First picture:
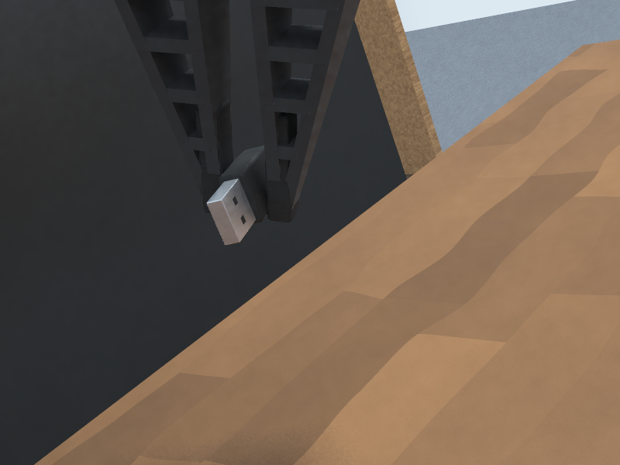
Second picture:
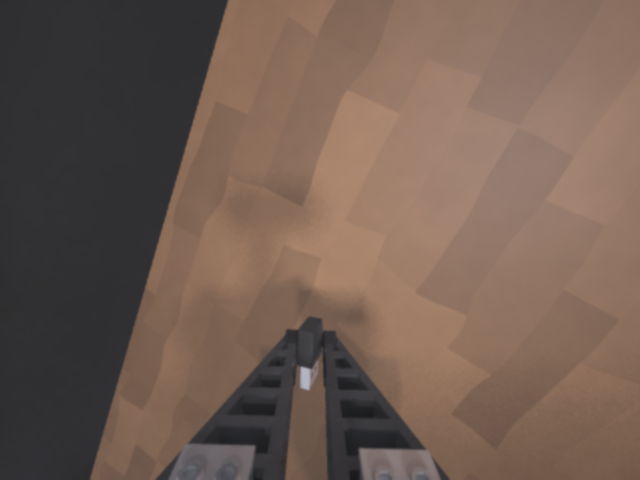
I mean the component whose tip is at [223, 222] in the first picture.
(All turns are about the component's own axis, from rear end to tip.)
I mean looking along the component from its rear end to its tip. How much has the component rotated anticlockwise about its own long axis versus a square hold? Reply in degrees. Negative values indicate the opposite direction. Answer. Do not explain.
-19.8

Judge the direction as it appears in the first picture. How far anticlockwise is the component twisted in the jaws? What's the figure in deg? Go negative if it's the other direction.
19.8

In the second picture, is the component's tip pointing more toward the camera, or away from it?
away

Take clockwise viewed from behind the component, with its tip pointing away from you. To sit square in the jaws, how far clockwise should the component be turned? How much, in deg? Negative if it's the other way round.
-19.8

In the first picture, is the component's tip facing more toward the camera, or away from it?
toward
